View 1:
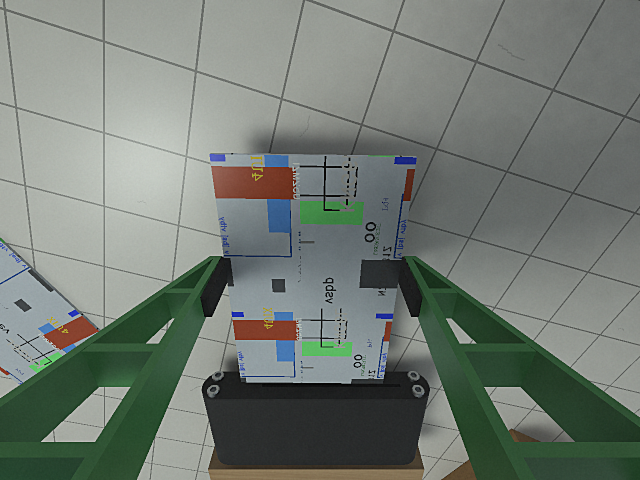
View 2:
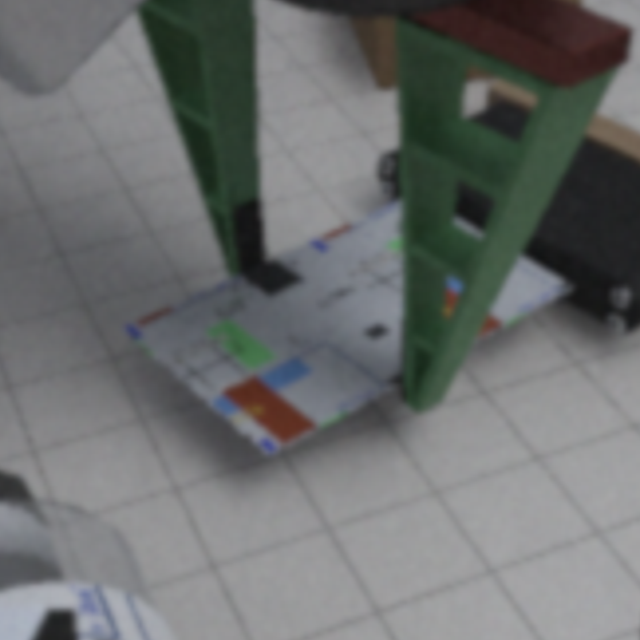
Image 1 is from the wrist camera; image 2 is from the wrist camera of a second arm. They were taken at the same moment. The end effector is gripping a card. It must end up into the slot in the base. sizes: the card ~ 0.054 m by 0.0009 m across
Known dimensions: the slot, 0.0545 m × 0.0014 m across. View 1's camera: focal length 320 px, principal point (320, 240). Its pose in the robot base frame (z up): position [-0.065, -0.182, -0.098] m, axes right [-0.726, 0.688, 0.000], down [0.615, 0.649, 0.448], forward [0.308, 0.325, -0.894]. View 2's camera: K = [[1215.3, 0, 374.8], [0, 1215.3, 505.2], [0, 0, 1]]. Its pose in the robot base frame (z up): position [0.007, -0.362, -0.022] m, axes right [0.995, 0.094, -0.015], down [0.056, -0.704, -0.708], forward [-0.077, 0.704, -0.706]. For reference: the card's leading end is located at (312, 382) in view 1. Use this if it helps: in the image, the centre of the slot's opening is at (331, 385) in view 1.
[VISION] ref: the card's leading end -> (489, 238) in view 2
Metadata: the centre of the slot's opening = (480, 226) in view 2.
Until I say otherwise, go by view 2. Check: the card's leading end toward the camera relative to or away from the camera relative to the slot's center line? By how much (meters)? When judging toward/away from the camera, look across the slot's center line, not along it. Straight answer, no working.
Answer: Toward, 0.0067 m
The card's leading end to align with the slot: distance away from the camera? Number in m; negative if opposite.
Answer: 0.0067
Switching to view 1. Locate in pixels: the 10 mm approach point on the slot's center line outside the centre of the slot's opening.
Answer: (331, 367)
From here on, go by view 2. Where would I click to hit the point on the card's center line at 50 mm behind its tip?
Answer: (327, 320)
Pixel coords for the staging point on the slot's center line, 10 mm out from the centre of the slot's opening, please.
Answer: (450, 241)
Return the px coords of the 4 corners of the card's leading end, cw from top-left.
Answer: (418, 195), (568, 283), (567, 286), (418, 198)
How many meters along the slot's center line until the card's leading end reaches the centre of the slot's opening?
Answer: 0.0041 m
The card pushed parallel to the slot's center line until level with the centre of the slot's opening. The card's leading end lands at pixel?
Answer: (501, 232)
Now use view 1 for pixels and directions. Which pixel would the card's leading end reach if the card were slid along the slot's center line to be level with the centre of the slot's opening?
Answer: (312, 389)
